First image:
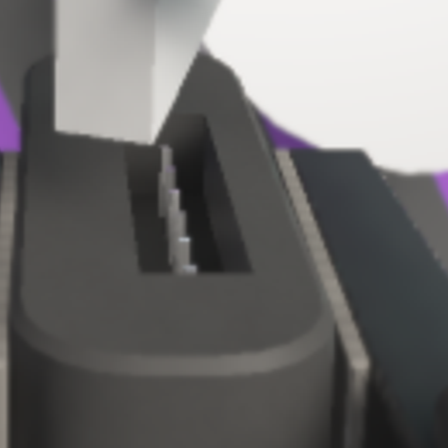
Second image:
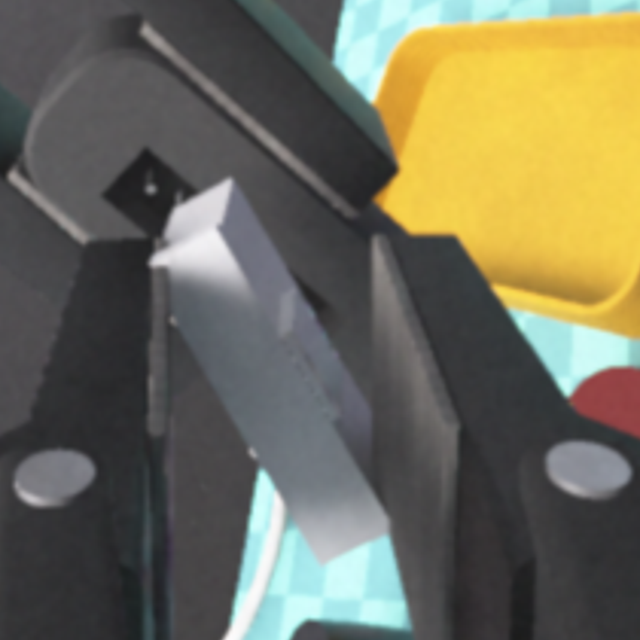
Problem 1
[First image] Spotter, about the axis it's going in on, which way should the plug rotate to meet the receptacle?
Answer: Counterclockwise

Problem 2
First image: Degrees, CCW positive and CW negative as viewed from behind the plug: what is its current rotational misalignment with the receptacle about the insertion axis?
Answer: -17°

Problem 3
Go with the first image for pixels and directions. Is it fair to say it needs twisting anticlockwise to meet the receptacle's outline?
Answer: Yes

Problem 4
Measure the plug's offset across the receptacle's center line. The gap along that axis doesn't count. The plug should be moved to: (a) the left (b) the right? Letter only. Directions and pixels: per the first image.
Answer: b

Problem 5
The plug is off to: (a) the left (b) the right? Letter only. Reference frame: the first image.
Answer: a

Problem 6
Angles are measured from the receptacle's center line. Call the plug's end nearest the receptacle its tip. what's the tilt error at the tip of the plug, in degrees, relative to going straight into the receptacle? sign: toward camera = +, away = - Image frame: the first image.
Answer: -7°

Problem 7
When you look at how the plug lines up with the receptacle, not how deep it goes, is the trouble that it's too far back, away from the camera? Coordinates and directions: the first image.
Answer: Yes

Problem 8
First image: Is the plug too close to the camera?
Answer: No.

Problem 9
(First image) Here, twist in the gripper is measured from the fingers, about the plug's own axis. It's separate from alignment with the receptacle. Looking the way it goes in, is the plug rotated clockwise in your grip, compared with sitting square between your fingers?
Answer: No
